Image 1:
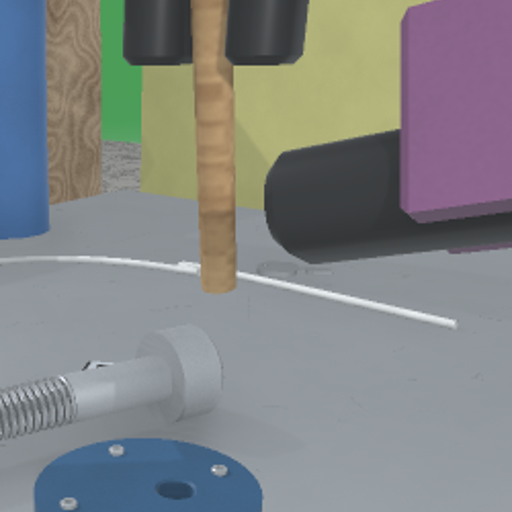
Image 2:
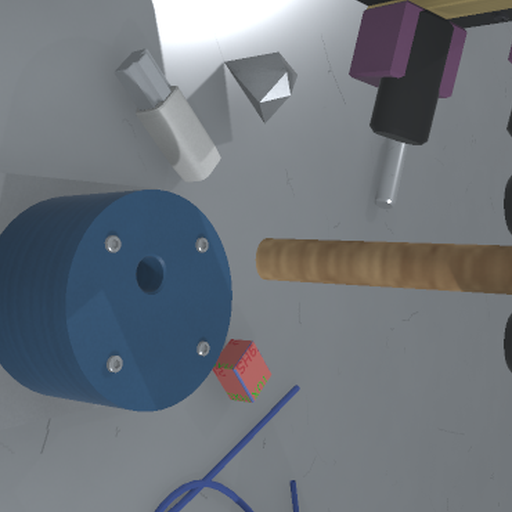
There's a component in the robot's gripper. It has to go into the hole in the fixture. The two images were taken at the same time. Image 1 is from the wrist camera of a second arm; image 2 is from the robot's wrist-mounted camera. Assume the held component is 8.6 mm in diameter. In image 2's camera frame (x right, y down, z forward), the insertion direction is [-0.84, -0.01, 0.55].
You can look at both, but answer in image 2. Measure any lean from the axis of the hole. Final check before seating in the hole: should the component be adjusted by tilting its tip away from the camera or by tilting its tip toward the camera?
It should be adjusted by tilting its tip 7.7° away from the camera.
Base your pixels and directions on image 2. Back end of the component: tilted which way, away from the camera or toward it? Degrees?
Away from the camera, 7.7°
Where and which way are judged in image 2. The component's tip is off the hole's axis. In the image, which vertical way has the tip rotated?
Up
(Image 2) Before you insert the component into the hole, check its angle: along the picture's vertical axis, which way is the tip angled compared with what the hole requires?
Up
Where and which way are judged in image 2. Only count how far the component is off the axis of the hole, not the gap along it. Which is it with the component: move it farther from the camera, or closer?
Move it farther from the camera, 16 mm.
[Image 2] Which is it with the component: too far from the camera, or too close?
Too close to the camera, 16 mm.
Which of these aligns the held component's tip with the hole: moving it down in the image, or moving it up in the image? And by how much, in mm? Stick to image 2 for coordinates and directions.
Down, 4 mm
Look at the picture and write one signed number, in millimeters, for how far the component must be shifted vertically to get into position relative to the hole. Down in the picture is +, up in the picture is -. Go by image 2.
+4 mm
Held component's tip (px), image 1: (218, 286)
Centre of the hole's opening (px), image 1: (175, 488)
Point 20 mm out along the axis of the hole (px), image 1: (178, 419)
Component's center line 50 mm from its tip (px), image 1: (213, 72)
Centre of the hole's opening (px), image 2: (151, 274)
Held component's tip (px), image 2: (266, 259)
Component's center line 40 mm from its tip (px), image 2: (458, 267)
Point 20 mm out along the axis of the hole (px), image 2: (208, 275)
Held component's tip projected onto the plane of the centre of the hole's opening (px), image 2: (103, 259)
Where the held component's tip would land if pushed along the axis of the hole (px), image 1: (208, 465)
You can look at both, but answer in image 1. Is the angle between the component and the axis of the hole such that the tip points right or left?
Right
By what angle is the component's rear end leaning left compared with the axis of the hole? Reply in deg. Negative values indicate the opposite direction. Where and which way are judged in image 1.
4.4
